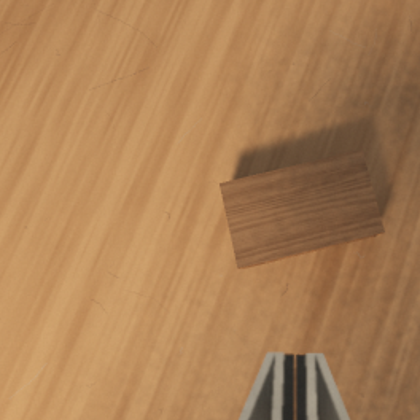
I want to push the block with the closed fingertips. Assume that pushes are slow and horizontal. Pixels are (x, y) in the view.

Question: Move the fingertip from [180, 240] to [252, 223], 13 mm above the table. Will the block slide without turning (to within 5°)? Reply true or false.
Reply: true

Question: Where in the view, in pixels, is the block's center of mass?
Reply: [300, 211]

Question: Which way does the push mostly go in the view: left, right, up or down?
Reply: right
